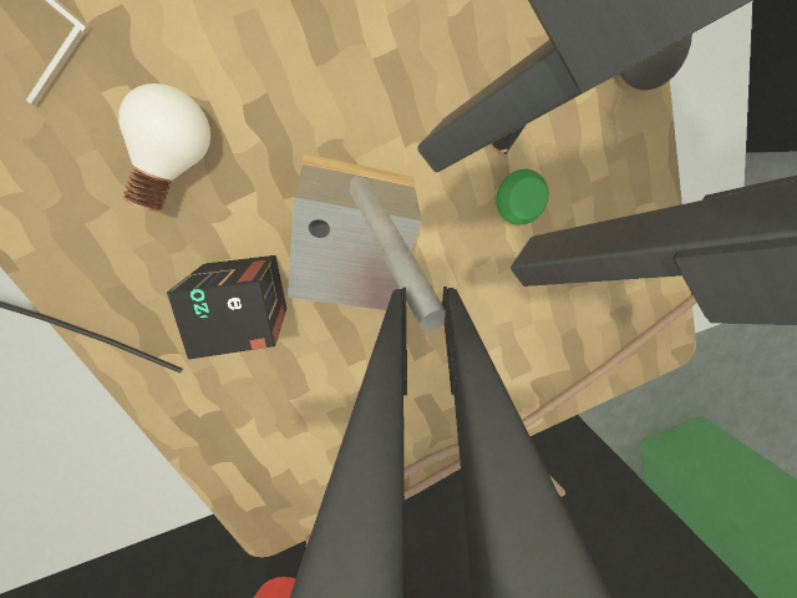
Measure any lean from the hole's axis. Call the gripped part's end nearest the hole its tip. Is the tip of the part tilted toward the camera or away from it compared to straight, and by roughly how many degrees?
Toward the camera, 2°
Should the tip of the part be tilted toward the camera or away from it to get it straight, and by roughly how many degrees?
Away from the camera, 2°
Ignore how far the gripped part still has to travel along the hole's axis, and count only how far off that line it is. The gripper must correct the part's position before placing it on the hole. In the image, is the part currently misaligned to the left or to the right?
To the right
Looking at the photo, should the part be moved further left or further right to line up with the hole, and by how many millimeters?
Further left, 13.6 mm
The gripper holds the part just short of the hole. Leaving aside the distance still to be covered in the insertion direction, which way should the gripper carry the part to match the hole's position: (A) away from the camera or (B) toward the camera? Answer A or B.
A
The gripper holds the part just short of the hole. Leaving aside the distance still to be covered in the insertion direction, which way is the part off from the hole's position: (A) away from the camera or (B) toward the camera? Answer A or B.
B
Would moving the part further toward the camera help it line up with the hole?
No
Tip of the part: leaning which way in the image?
Left
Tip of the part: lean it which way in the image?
Right
